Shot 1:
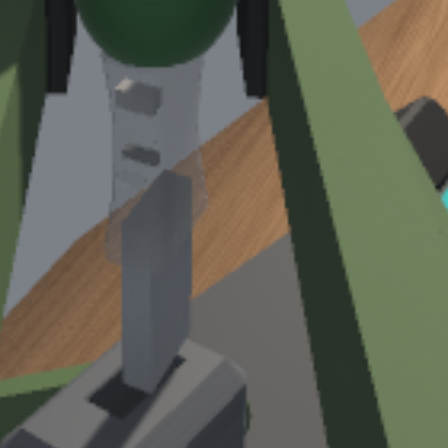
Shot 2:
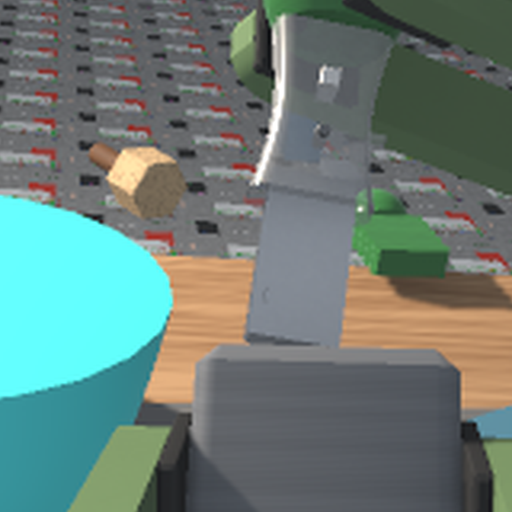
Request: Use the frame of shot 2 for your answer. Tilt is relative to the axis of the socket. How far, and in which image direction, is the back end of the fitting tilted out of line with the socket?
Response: 5.0° to the right

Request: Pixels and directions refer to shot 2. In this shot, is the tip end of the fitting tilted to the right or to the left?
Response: It's tilted to the left.

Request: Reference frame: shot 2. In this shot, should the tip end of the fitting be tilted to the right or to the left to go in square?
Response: It should be tilted to the right.

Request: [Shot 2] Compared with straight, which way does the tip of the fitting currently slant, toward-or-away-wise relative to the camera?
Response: Toward the camera

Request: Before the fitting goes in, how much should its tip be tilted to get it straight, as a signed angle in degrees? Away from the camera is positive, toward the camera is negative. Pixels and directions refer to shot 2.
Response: +2.8°

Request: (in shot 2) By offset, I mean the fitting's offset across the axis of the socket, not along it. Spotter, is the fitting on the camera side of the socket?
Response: No

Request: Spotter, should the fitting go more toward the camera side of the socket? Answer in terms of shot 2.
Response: Yes

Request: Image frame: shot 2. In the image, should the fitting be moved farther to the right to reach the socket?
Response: Yes

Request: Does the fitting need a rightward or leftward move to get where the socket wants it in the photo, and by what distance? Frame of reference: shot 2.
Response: Rightward, 1.7 mm
